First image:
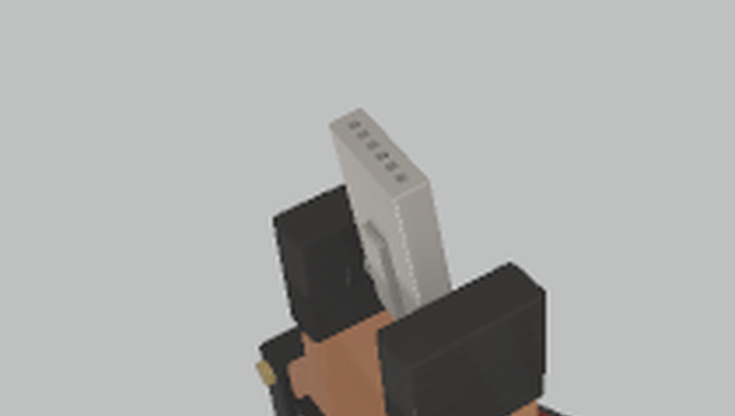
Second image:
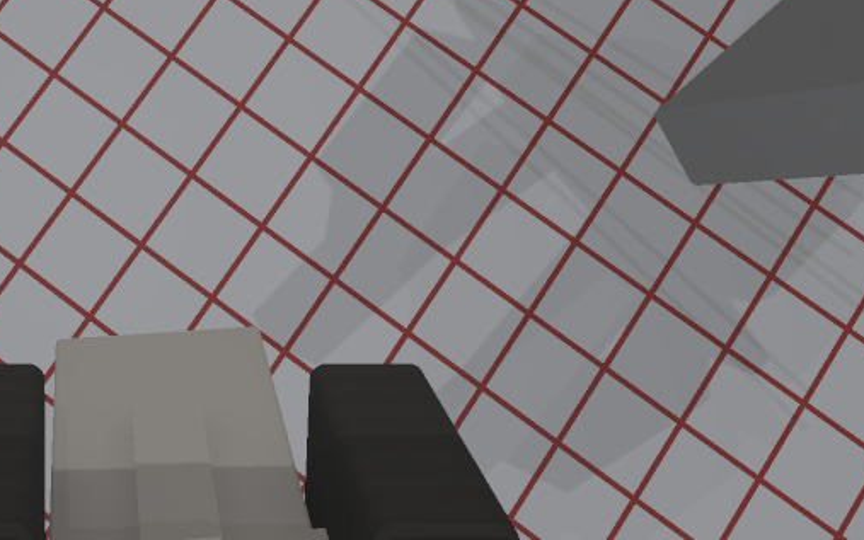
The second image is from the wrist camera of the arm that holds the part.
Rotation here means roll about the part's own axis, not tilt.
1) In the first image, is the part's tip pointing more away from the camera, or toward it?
toward

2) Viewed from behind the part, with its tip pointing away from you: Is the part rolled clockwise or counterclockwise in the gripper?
counterclockwise

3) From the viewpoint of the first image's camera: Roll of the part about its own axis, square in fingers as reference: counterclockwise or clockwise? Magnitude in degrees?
4° clockwise

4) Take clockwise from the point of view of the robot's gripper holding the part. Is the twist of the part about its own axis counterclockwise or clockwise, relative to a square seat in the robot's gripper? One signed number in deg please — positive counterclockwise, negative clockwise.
4
